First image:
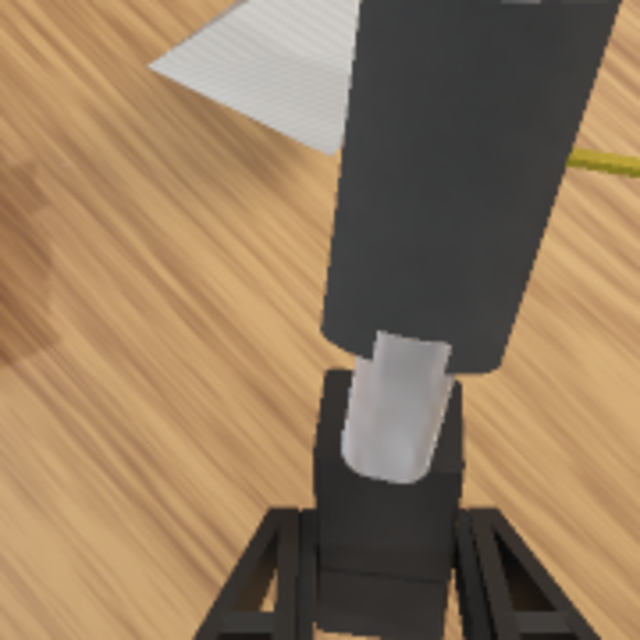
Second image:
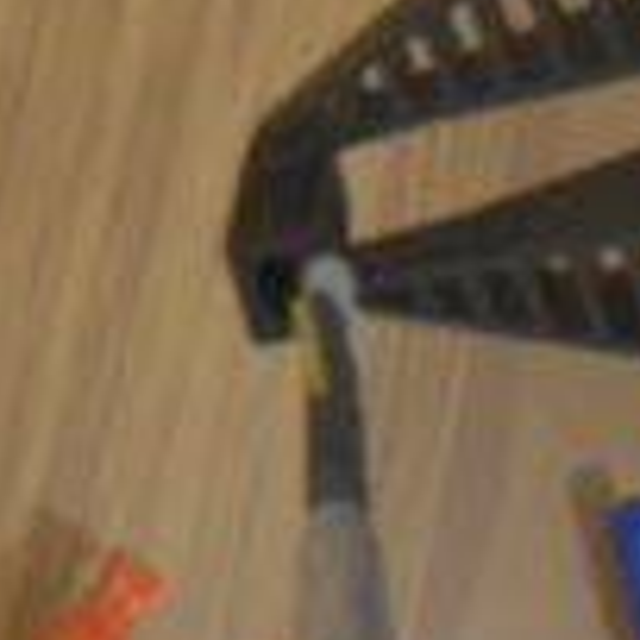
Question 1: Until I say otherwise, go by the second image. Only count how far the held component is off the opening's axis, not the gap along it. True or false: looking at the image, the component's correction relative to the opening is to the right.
False
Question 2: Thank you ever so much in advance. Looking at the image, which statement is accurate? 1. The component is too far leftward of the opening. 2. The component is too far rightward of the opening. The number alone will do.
2
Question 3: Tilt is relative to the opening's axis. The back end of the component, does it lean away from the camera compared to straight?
No
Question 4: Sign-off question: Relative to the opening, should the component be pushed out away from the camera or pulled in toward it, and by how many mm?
Out away from the camera, 1.4 mm
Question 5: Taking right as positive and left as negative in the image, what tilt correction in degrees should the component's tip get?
3°
